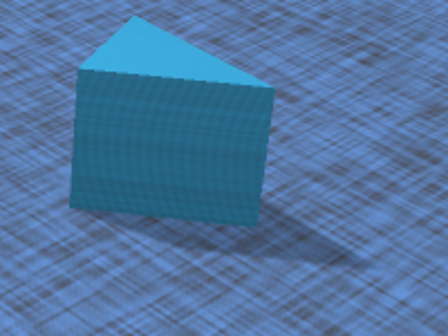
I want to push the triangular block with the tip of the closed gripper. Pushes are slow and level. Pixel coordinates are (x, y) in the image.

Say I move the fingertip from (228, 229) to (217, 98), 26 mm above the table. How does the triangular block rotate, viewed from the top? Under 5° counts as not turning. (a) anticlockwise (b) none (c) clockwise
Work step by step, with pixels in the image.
In the image, it goes mostly up.
The center of mass is at (155, 126). Projected to the push's height, it's at (157, 100).
The push's line passes right of the center of mass.
Pushing up, right of the center of mass, turns it counterclockwise.
Answer: a
